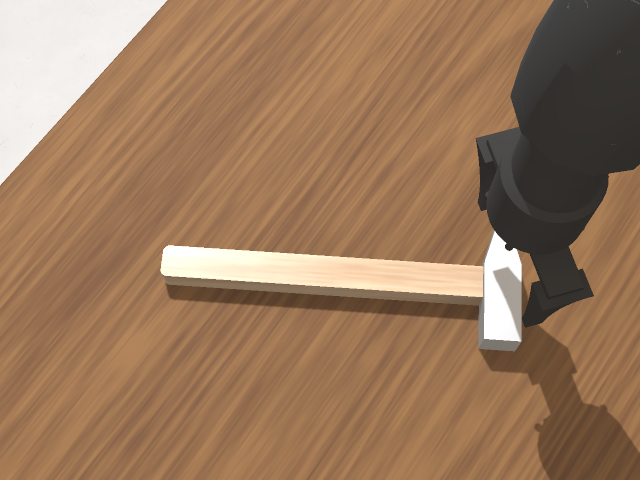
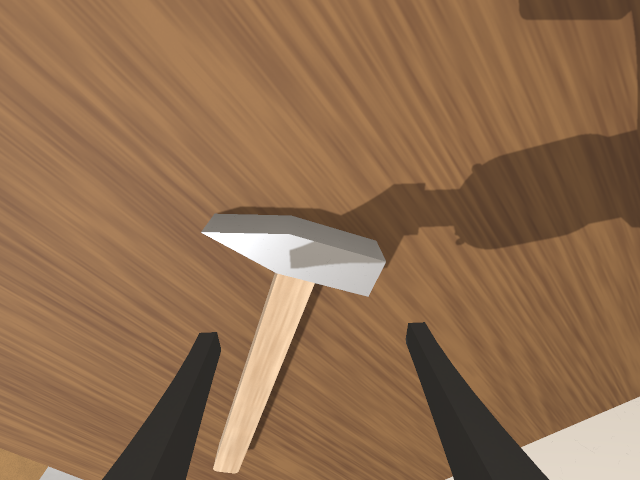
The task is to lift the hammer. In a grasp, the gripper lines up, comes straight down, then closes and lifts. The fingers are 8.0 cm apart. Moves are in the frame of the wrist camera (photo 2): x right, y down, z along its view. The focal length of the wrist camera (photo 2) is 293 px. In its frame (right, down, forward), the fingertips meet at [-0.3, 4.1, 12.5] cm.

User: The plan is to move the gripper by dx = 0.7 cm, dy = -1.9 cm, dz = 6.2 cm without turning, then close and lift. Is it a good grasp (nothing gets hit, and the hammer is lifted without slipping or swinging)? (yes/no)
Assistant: yes

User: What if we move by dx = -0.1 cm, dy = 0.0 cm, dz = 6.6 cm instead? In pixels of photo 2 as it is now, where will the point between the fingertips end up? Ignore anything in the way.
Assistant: [315, 302]

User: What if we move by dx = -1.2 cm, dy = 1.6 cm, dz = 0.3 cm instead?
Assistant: [286, 369]
